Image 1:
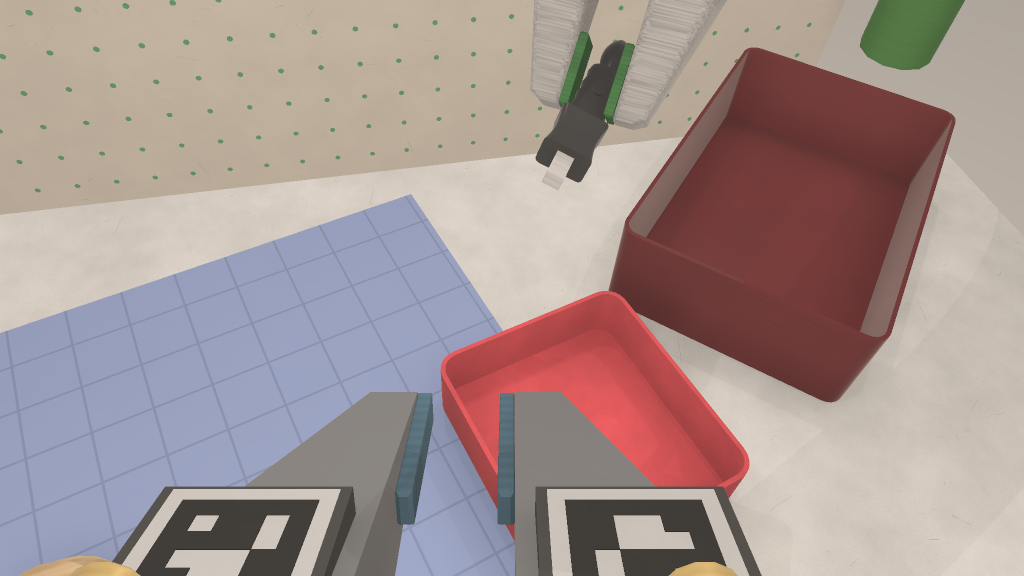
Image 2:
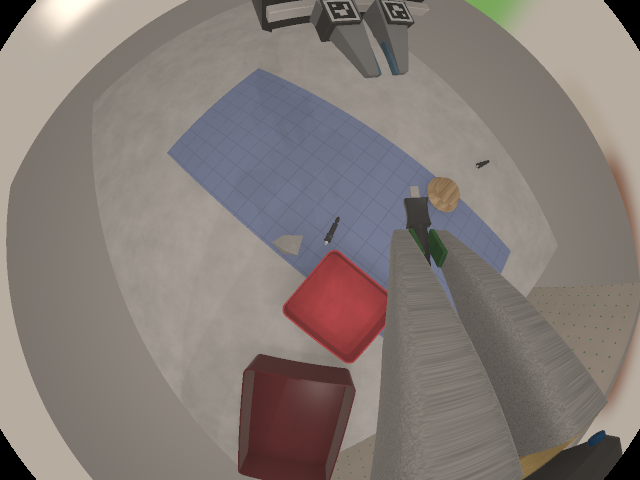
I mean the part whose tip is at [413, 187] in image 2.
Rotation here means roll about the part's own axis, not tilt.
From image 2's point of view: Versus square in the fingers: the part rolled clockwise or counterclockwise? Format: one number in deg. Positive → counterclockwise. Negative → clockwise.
16

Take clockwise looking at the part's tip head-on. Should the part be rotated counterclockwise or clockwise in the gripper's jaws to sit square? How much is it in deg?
Counterclockwise, 16 degrees

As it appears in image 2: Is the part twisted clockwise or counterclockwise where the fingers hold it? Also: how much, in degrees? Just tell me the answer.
Counterclockwise, 16 degrees
